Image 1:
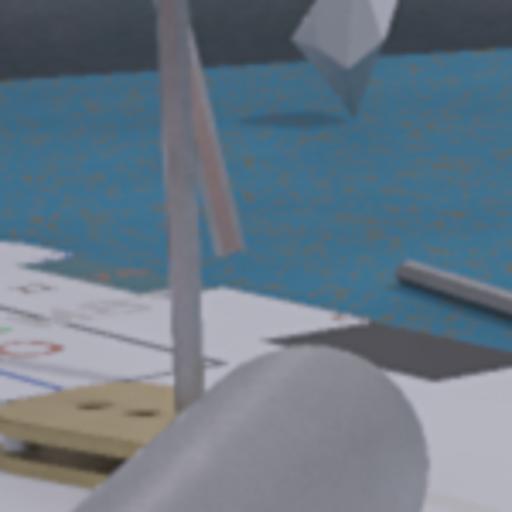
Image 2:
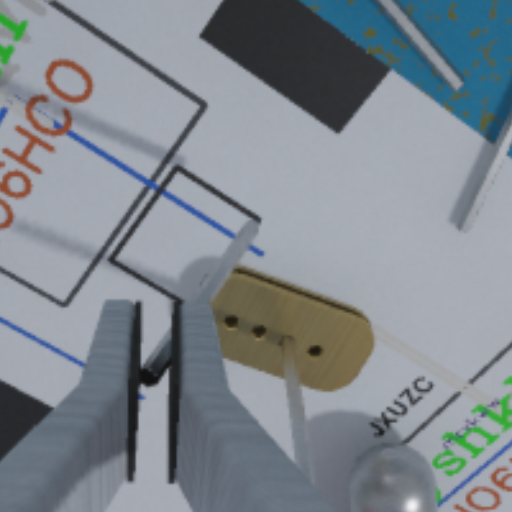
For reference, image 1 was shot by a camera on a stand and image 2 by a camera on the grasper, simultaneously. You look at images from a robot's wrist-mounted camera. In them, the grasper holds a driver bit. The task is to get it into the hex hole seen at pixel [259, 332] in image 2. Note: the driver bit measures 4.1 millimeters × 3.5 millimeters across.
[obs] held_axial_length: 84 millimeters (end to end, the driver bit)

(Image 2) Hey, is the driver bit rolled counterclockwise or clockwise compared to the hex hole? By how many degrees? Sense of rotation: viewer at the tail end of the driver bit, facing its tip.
Can't tell exactly from this view: probably between 2.0° clockwise and 49.0° counterclockwise. I'd look again from closer, or from another side.
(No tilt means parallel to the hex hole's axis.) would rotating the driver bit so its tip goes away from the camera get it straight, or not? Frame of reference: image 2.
no
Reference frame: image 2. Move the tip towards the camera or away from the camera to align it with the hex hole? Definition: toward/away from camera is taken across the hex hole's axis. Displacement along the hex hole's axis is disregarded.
away
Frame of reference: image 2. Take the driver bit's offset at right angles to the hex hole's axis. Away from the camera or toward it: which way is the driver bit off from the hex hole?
toward
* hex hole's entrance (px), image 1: x=141, y=413
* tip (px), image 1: x=230, y=253
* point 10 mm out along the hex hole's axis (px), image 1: x=137, y=336
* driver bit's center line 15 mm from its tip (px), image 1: x=204, y=146
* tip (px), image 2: x=252, y=226
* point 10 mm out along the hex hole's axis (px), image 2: x=261, y=351
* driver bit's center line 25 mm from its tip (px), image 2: x=228, y=261
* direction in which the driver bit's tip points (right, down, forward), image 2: [0.31, -0.45, 0.84]
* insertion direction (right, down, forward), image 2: [0.05, -0.57, 0.82]
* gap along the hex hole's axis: 13.4 mm
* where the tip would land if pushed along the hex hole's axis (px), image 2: x=250, y=204
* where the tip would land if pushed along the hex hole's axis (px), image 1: x=235, y=350
